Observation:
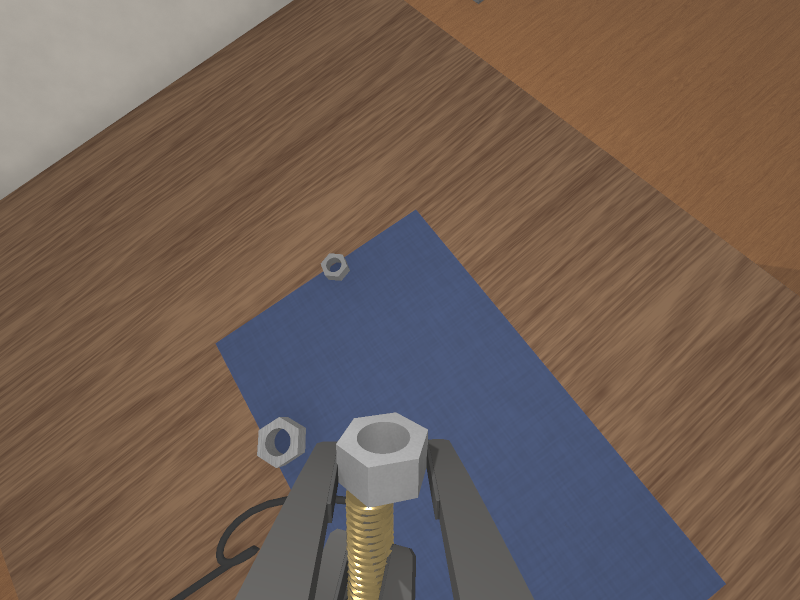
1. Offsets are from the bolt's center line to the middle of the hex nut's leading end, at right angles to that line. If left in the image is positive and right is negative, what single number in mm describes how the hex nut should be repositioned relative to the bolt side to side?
+4.6 mm
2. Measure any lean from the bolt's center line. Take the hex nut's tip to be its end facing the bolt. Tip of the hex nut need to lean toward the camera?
Yes
